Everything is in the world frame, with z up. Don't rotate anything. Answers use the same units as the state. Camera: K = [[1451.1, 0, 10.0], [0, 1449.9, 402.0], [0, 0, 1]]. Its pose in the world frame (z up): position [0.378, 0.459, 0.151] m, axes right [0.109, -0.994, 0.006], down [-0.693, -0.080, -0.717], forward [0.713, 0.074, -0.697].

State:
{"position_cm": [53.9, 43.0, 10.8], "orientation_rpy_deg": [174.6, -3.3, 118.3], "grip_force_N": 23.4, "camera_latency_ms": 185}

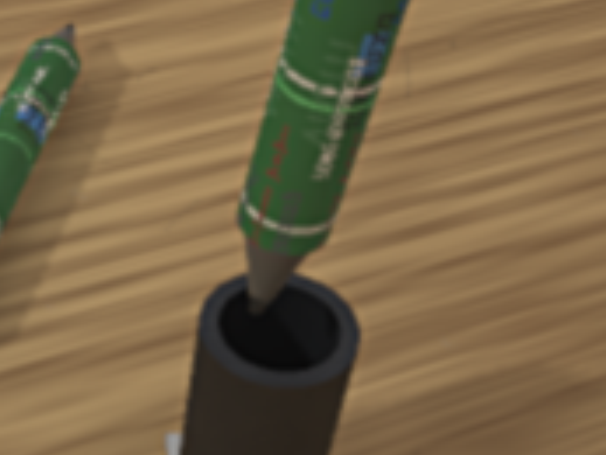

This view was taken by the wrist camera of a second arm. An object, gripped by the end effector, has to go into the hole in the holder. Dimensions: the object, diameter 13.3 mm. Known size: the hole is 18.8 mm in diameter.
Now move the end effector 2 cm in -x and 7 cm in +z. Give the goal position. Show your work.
Now at [53.9, 43.0, 10.8]
Move by [-2.0, 0.0, 7.0]
x: 53.9 - 2.0 = 51.9
y: 43.0 + 0.0 = 43.0
z: 10.8 + 7.0 = 17.8
So: [51.9, 43.0, 17.8]

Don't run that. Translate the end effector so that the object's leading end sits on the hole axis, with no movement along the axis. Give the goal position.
[54.1, 42.6, 10.8]
